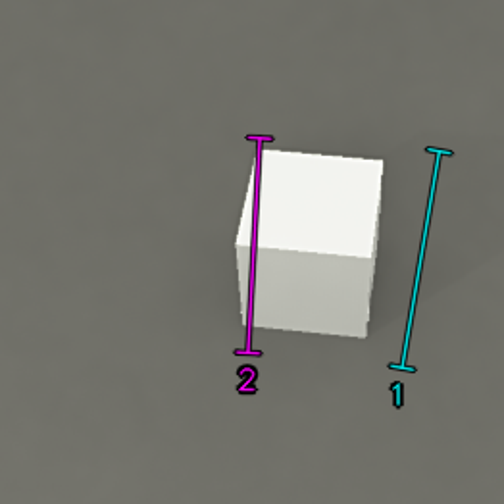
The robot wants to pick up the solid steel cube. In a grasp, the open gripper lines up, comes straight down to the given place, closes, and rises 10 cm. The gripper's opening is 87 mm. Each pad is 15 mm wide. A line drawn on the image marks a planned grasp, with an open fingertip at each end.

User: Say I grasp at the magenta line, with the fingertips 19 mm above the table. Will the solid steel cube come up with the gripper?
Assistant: Yes
